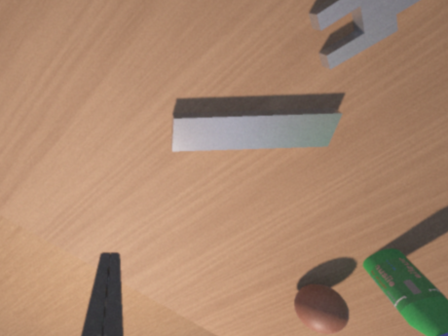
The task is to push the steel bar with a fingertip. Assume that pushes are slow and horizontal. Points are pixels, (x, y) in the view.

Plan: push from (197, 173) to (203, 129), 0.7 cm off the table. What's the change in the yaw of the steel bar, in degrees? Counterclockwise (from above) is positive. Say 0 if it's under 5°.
-17
